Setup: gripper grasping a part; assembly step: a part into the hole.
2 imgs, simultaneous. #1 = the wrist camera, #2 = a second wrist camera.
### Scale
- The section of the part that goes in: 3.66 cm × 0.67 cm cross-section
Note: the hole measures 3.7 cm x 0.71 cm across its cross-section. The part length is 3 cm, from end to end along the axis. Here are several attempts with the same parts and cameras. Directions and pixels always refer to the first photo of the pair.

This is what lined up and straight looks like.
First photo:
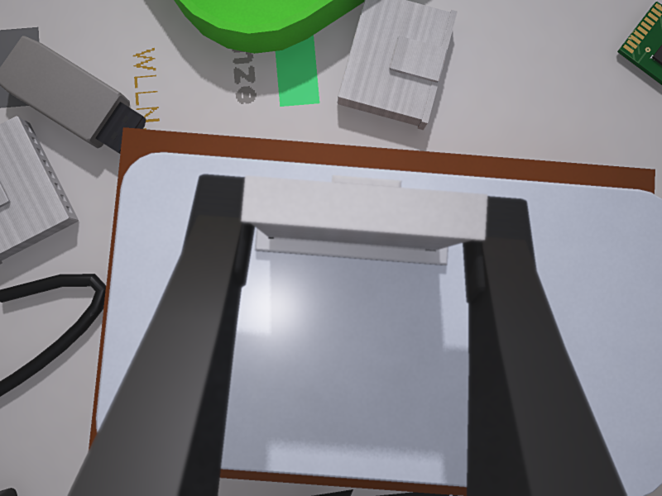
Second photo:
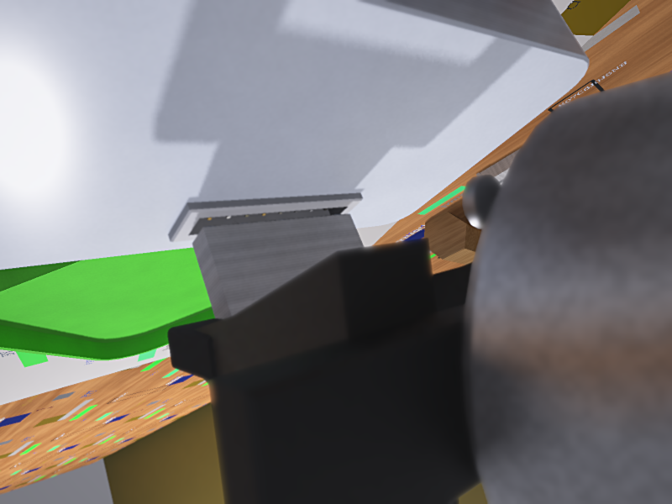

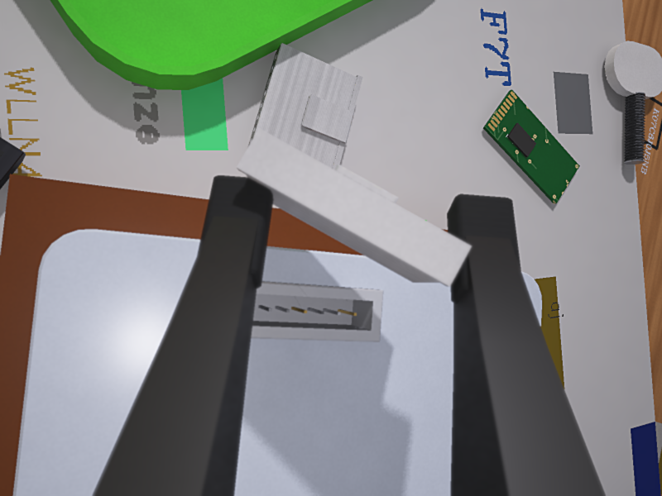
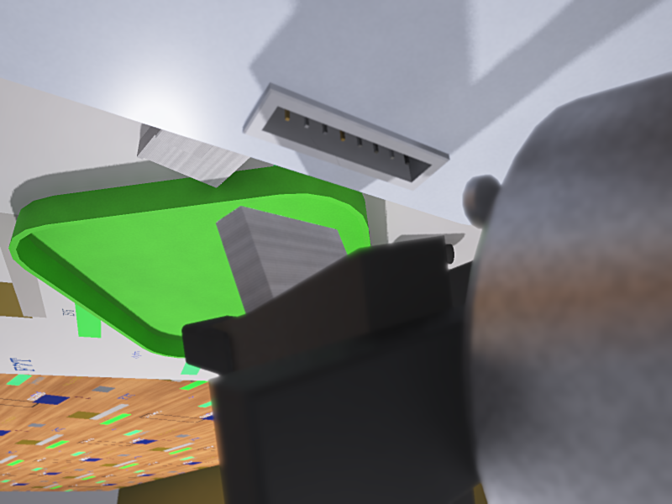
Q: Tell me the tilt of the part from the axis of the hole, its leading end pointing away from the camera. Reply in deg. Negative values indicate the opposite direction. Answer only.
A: 21

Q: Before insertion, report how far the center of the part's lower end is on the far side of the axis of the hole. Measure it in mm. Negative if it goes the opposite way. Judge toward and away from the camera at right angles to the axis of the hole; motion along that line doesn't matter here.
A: 6.8
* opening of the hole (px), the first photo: (299, 312)
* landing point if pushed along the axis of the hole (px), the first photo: (330, 230)
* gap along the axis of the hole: 9.1 mm
